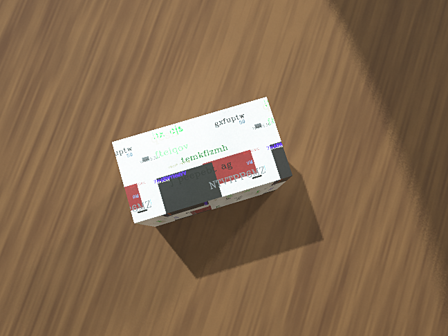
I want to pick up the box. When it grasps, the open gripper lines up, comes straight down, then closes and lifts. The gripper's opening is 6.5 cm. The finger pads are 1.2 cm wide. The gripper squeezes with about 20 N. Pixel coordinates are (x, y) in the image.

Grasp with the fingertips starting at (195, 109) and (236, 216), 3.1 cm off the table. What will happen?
It's held firmly, and lifts cleanly.
